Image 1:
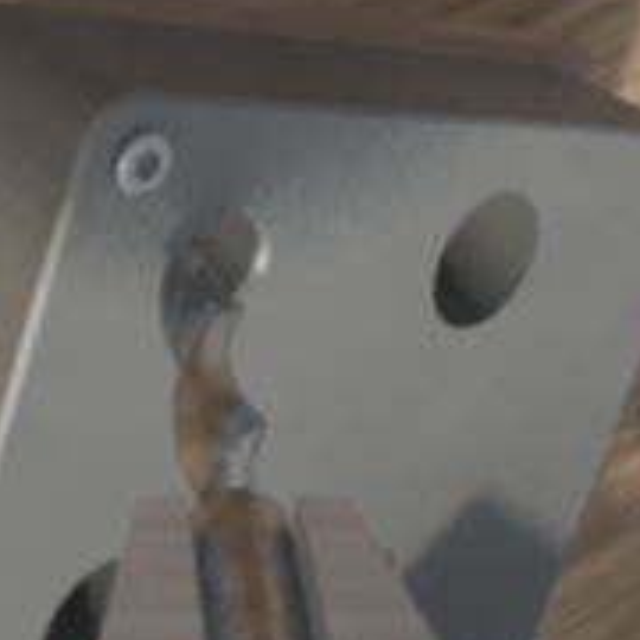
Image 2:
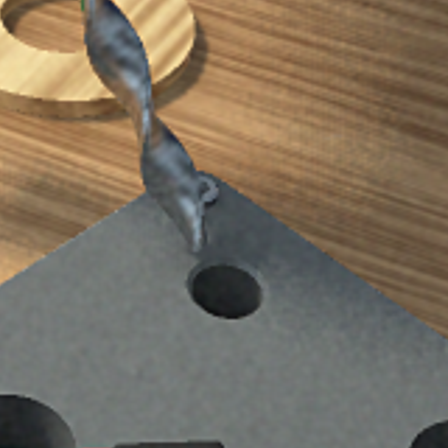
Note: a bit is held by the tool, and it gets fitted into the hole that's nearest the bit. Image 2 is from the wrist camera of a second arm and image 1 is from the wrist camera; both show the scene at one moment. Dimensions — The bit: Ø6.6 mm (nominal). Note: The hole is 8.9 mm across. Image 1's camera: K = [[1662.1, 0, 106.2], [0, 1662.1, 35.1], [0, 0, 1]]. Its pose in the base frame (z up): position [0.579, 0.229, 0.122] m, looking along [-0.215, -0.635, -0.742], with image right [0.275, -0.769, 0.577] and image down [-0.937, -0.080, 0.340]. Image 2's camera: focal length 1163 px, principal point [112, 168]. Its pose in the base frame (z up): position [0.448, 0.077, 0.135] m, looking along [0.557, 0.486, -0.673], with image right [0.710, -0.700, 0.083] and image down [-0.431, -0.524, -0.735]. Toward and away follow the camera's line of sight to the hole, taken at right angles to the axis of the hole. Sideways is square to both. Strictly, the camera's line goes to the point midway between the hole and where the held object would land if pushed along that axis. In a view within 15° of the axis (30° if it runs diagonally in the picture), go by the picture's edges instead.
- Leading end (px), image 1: [196, 275]
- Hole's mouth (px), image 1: [225, 263]
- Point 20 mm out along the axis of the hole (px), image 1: [389, 377]
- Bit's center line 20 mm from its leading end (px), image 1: [216, 404]
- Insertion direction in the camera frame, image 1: [-0.58, -0.34, 0.74]
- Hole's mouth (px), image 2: [227, 287]
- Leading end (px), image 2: [196, 239]
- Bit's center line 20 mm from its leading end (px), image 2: [135, 98]
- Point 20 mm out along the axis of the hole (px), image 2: [254, 168]
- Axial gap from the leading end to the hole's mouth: 3.2 mm
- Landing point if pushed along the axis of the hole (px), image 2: [193, 257]
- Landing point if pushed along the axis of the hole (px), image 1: [172, 257]
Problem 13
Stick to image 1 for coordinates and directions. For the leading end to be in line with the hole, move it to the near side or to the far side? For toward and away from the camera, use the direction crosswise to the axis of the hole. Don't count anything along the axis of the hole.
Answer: Far side
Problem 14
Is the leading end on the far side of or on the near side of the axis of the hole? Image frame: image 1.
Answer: Near side
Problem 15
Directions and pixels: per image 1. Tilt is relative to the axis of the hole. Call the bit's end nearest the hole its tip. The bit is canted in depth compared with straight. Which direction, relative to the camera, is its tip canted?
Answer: Away from the camera
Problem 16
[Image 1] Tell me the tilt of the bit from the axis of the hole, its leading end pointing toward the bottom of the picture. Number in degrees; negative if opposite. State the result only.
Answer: -19
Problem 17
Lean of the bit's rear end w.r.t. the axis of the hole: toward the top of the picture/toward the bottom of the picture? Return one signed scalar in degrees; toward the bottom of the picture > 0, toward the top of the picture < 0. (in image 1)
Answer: 19
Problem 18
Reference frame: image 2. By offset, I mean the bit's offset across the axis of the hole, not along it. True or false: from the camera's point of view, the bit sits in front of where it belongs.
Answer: False
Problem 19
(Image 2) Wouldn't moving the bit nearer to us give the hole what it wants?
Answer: Yes
